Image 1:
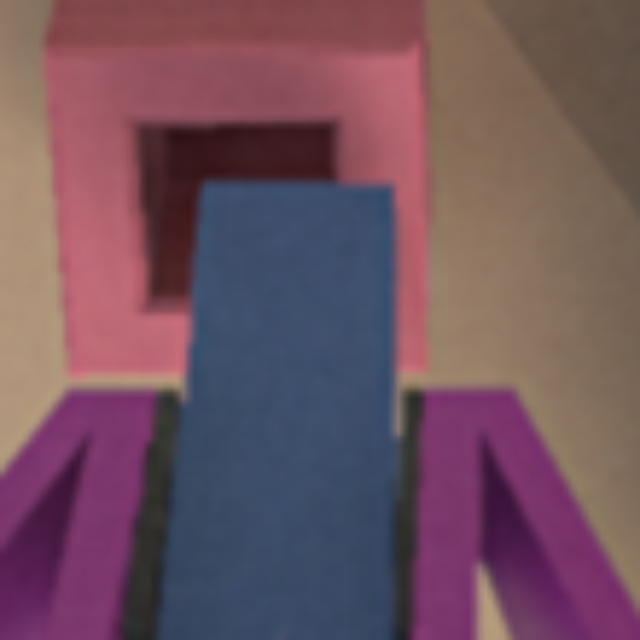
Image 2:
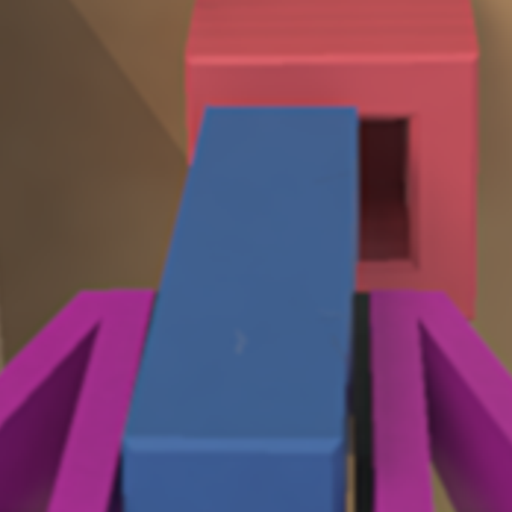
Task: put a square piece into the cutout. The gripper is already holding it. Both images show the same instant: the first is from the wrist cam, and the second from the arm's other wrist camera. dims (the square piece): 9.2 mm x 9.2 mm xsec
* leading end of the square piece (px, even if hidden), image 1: [302, 262]
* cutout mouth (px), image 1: [238, 217]
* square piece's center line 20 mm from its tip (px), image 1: [291, 489]
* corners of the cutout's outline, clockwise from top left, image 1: [134, 129], [333, 126], [340, 303], [145, 305]
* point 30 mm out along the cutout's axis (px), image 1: [195, 537]
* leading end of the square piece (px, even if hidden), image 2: [282, 175]
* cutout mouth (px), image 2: [333, 194]
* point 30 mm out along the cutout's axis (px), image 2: [331, 411]
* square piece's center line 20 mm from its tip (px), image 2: [266, 293]
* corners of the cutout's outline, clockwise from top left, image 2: [254, 122], [410, 121], [410, 264], [258, 265]
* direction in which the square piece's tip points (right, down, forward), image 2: [0.02, -0.37, 0.93]
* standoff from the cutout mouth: 1 mm
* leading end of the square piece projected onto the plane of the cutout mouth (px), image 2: [283, 167]
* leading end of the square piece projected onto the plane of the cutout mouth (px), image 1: [304, 250]

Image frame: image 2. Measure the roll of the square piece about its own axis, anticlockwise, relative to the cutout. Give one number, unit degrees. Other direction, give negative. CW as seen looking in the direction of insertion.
-0.7

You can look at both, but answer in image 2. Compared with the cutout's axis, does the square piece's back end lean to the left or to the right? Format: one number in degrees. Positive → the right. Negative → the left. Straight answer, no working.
-1.2

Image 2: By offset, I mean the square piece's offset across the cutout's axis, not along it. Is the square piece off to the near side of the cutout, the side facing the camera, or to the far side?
near

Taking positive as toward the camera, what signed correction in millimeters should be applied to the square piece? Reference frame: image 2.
-2 mm

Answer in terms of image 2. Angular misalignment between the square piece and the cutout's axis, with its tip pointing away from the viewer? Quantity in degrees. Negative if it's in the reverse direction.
2.7

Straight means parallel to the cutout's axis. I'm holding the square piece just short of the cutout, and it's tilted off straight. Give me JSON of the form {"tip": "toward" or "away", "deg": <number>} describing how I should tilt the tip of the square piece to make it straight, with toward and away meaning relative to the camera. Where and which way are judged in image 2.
{"tip": "toward", "deg": 2.7}

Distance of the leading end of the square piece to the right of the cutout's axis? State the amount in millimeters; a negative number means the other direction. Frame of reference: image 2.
-3

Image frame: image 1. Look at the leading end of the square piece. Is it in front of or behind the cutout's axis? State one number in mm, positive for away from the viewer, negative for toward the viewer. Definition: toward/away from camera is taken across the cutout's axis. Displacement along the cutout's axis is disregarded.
1

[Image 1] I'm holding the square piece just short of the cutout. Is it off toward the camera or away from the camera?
It's off away from the camera.
